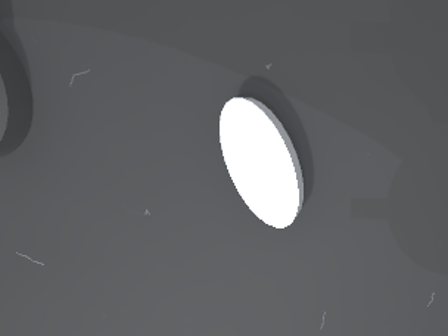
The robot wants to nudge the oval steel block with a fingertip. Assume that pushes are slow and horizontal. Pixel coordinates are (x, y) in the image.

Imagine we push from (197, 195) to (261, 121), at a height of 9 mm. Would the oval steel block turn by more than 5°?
Yes.
